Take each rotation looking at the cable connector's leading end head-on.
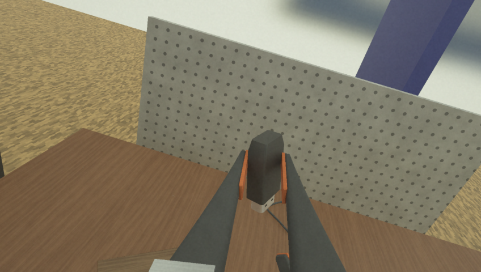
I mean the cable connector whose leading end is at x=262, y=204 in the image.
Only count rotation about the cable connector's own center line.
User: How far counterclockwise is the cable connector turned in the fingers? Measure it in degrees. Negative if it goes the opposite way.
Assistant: 31
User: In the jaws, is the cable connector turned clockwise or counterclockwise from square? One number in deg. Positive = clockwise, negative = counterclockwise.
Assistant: -31
